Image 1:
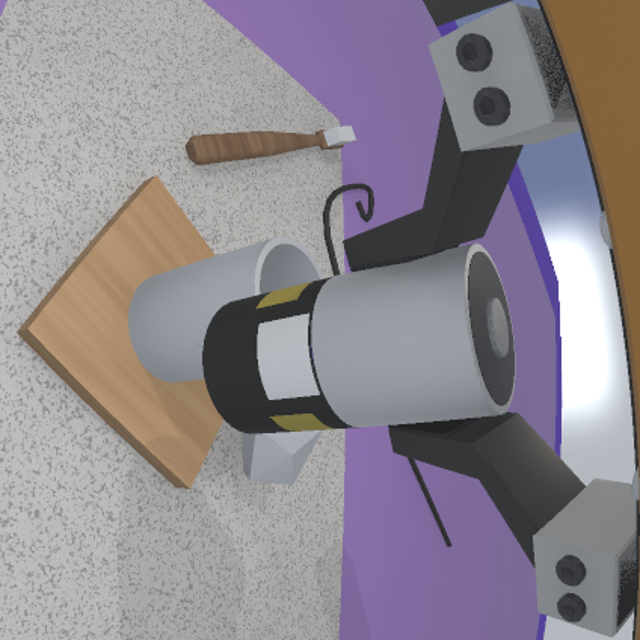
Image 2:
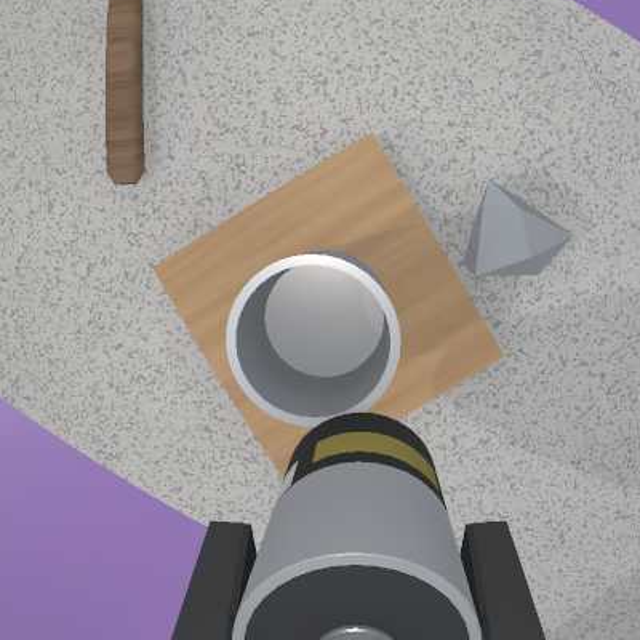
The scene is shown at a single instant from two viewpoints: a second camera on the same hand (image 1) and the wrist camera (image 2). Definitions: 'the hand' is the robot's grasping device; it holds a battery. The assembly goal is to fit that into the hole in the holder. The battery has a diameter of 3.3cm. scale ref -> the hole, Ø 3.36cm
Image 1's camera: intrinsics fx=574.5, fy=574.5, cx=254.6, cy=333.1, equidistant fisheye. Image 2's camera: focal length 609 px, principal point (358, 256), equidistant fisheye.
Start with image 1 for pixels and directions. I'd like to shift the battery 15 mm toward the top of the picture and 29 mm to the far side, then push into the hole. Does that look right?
Yes. It's already straight, so go ahead.
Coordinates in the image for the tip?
(248, 366)
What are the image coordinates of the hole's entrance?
(296, 300)
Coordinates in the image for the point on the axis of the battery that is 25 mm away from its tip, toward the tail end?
(335, 353)
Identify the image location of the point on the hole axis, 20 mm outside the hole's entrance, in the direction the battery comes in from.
(356, 287)
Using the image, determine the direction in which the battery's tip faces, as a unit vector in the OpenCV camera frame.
[-0.77, 0.15, 0.62]
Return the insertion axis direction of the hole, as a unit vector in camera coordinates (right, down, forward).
[-0.78, 0.14, 0.61]
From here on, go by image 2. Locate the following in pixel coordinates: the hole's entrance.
(312, 342)
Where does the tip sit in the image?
(361, 481)
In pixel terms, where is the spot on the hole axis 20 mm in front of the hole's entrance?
(303, 360)
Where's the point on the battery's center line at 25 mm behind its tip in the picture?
(360, 534)
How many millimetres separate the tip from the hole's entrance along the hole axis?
2 mm
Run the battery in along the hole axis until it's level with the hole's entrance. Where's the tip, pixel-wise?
(361, 478)
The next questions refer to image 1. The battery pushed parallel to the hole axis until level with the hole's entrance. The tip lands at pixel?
(242, 367)
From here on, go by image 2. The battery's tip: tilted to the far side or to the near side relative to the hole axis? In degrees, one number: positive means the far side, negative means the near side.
-1
